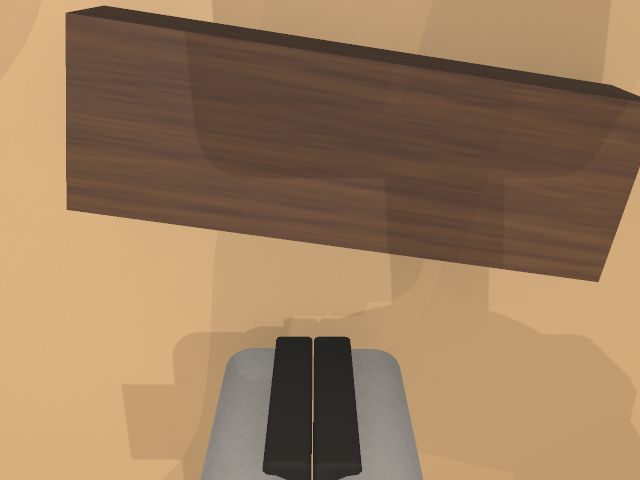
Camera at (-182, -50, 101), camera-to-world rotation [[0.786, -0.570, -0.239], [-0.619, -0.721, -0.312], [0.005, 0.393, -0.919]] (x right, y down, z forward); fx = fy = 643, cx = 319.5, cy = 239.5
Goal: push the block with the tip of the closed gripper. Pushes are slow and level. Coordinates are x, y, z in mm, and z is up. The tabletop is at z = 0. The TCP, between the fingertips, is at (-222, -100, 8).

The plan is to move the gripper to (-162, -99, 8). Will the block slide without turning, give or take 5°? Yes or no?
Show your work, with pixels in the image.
The push goes from (313, 367) to (621, 153).
In the image, it goes mostly right.
The center of mass is at (352, 144).
The push's line passes below the center of mass.
Pushing right, below the center of mass, turns it counterclockwise.
Answer: No
